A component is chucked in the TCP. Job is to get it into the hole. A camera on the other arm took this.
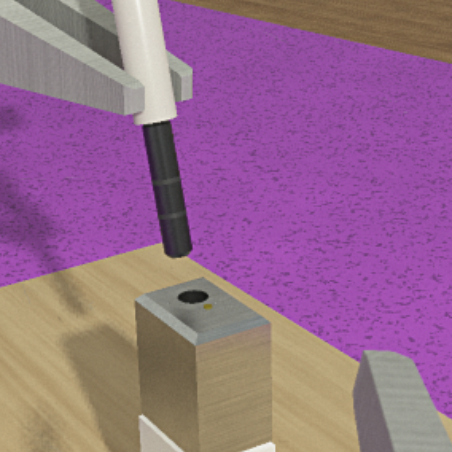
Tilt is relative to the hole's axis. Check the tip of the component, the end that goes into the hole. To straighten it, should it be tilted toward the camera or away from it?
Away from it
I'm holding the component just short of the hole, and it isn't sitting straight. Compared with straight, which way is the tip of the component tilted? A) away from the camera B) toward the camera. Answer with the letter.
B
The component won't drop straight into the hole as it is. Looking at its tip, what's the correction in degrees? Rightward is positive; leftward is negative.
-7.3°
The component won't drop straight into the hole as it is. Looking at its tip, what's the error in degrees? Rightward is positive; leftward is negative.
+7.3°
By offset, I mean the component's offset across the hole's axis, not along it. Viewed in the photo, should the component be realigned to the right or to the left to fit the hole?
Right
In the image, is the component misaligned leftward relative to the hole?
Yes
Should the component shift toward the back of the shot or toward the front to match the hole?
Toward the front
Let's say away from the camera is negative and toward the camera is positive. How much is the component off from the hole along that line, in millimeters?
-4.5 mm
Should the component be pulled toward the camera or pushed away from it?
pulled
